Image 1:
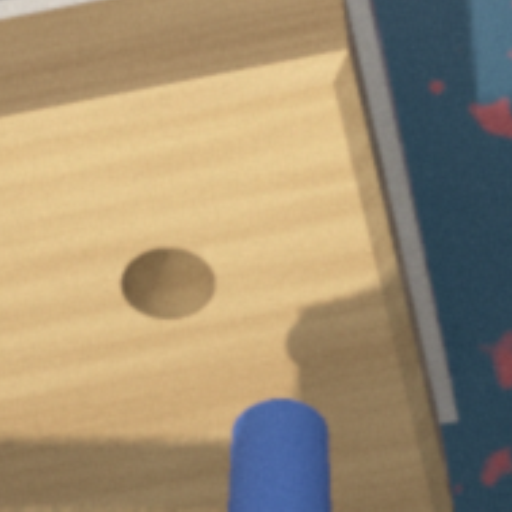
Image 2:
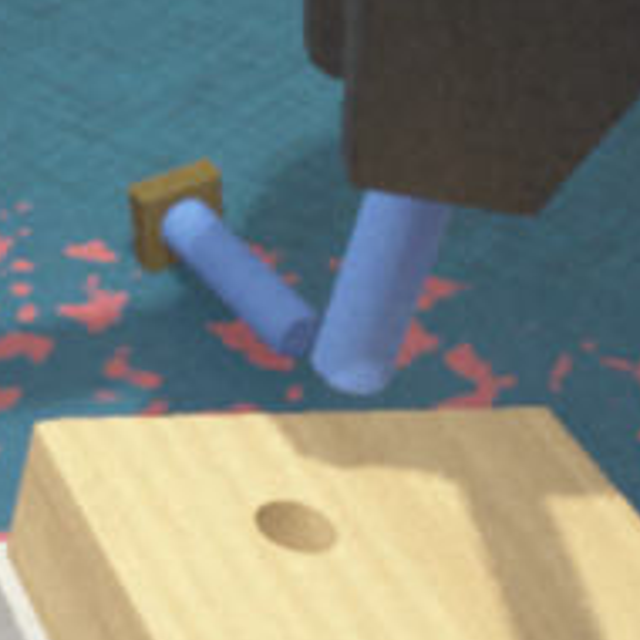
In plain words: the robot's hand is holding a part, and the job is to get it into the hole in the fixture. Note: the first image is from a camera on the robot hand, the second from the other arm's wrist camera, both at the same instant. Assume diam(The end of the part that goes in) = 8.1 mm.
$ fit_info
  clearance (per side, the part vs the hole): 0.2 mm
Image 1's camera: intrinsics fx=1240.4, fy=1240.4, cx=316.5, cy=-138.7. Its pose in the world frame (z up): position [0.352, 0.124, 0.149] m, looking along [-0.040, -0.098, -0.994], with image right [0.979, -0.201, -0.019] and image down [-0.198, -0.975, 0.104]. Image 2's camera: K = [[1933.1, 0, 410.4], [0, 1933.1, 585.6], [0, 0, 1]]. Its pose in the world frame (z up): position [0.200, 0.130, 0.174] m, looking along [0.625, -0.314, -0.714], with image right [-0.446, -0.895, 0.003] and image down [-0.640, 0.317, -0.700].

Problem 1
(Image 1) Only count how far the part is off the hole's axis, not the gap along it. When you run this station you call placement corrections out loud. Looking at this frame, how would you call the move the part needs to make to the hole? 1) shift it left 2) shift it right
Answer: 1
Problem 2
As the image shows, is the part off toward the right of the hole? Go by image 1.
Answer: Yes
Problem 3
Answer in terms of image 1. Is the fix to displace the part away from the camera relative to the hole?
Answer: No
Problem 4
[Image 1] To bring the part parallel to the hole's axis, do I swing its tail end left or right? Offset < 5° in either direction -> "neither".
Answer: neither
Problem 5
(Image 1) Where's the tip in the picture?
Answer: [280, 423]
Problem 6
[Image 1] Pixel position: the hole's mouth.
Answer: [168, 284]
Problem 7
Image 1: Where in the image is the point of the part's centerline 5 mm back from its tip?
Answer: [279, 475]
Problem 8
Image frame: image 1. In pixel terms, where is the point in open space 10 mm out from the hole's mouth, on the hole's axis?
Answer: [161, 372]
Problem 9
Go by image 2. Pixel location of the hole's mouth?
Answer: [296, 526]
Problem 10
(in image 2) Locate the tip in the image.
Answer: [348, 376]
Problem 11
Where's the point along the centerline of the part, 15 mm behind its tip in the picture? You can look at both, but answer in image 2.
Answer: [392, 247]
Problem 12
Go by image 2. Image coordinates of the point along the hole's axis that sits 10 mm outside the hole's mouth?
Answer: [324, 444]
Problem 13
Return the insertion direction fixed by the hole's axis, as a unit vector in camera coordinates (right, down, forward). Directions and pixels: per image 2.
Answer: [-0.30, 0.76, 0.57]
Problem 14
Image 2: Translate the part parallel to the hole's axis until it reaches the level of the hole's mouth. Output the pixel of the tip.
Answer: [316, 470]
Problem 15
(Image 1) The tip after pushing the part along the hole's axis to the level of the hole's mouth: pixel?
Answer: [277, 318]
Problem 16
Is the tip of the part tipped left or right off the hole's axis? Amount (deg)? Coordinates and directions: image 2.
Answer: 0°
